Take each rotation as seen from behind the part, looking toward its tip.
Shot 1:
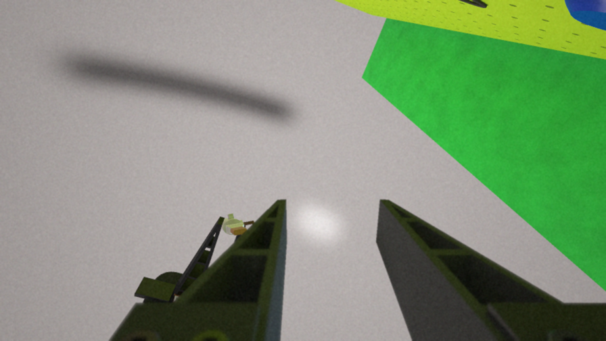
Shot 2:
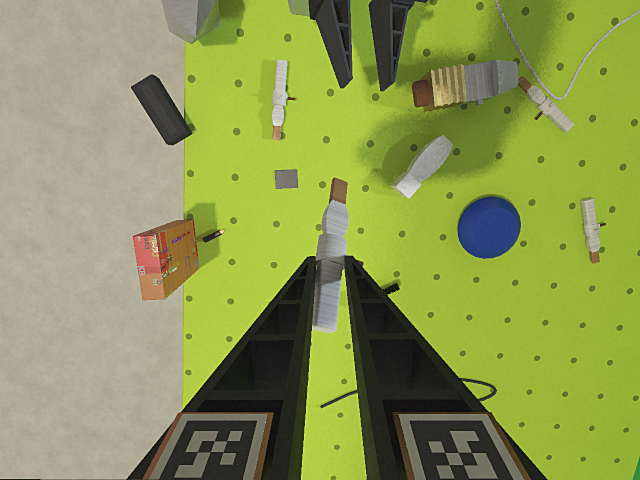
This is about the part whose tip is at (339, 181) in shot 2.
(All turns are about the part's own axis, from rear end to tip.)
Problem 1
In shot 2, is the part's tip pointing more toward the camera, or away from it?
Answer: away

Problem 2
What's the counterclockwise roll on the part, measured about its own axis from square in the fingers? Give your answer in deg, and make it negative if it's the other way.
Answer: -26

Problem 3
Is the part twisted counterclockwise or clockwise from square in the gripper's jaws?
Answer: clockwise
